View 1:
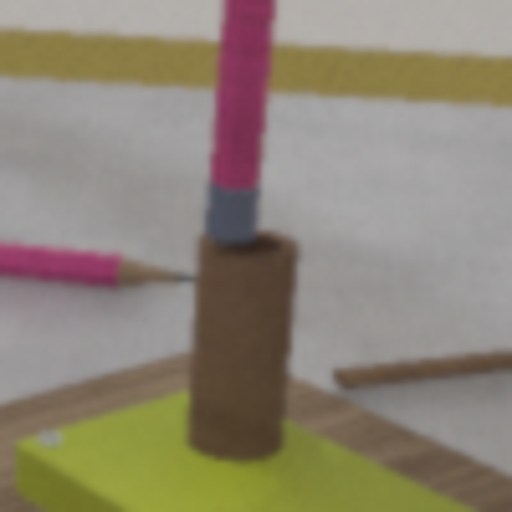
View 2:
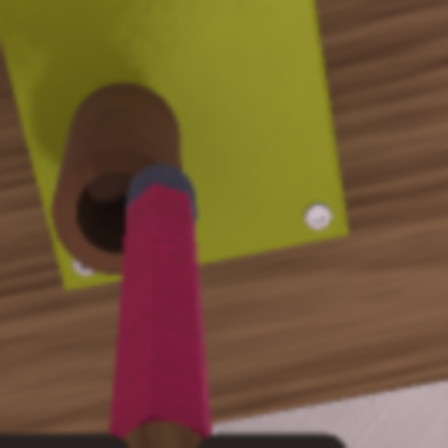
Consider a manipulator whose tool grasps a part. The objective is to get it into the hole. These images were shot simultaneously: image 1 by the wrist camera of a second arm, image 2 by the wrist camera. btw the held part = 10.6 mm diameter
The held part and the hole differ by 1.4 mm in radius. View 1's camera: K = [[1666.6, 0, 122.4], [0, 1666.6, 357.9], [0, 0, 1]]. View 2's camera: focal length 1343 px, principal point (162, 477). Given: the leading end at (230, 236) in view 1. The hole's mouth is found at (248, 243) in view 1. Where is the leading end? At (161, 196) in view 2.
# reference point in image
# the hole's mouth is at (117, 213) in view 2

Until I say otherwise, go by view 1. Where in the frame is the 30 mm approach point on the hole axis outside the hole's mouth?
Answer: (258, 101)
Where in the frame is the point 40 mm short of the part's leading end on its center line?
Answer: (246, 41)
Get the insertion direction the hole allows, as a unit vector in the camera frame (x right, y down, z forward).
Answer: [-0.04, 0.93, 0.38]
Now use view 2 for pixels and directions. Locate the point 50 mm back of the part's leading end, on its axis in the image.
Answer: (161, 304)
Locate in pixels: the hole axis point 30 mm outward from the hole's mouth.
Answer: (111, 280)
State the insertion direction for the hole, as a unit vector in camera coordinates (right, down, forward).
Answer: [0.00, -0.48, 0.87]
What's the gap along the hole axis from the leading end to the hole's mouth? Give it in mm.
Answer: 3.5 mm
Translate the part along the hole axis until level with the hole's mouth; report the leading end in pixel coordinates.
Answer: (161, 189)
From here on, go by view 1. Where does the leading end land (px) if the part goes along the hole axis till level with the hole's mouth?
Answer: (229, 253)
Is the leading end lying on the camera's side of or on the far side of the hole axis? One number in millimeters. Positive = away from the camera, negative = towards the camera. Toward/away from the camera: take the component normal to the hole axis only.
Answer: -7.0
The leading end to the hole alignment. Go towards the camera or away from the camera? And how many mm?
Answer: away, 7.0 mm
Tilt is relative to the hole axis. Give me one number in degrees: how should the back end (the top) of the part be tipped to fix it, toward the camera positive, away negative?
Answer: -2°
